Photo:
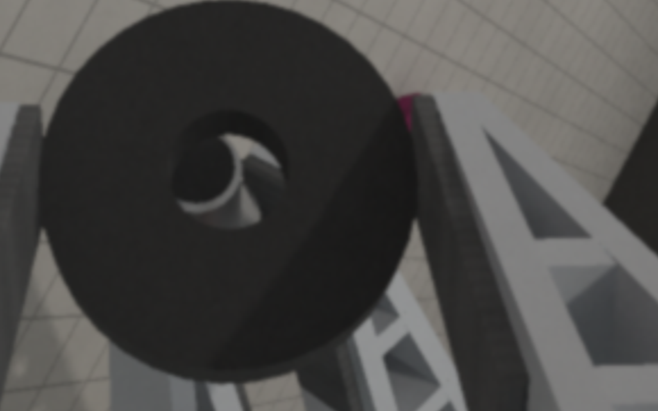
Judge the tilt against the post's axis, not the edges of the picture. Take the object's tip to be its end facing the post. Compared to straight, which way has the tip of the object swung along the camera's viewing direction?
Away from the camera
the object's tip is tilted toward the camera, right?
no
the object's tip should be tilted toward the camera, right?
yes
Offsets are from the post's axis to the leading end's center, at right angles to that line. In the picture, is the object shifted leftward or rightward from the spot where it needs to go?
It's shifted rightward.
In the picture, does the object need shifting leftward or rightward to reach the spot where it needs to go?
It needs shifting leftward.
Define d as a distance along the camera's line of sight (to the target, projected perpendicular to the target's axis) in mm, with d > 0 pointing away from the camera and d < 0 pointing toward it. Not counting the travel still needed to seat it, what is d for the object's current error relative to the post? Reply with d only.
-7.1
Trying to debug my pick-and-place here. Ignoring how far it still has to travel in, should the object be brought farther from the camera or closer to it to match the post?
Farther
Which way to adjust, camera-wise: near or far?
Far.
